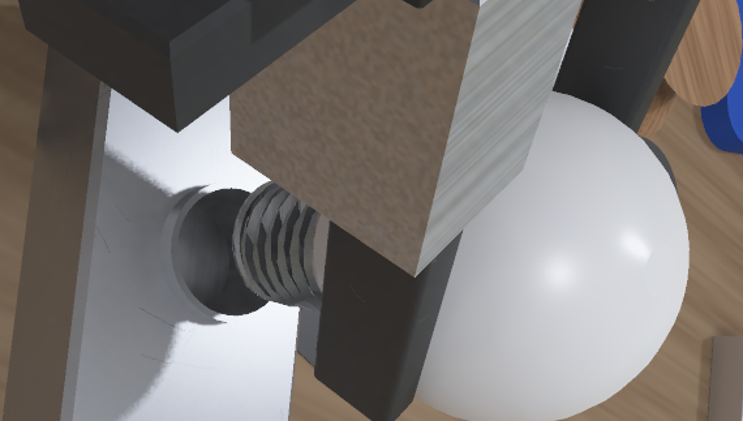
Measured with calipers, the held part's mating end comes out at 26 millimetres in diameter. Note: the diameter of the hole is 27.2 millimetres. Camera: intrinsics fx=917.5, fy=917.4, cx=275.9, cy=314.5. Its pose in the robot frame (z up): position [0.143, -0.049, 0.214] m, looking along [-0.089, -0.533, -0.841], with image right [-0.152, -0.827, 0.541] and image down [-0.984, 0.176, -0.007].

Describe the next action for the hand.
Swing the held part's rear end 8° toward the top of the picture and 4° to the near side, pivoting on its leading end. Move the held part 1.1 mm toward the bottom of the picture and 3.6 mm to the near side. Then guide it straight in.

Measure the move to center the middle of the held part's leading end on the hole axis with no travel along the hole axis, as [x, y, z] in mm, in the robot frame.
[-1.0, 3.6, 0.0]

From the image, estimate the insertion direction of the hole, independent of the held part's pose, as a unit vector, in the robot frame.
[0.00, 0.00, -1.00]

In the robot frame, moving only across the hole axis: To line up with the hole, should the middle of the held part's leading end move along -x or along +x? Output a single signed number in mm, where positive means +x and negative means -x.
-1.0

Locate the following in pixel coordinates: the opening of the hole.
[234, 252]

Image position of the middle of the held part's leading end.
[281, 240]

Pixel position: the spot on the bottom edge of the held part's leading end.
[284, 297]

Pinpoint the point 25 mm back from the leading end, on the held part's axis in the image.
[365, 247]

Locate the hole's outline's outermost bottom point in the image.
[243, 315]

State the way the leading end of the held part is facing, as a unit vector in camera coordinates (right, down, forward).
[-0.60, -0.11, 0.79]

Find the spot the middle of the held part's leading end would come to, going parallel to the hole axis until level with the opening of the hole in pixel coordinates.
[248, 245]

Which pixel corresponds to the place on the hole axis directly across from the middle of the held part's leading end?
[267, 247]
